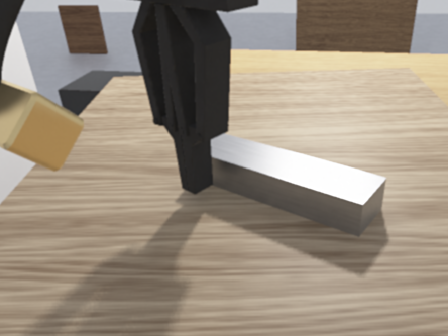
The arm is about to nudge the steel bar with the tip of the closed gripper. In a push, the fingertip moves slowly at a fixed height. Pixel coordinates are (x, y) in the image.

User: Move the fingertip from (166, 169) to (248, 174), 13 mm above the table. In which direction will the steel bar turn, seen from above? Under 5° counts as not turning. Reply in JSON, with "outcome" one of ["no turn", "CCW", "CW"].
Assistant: {"outcome": "CW"}
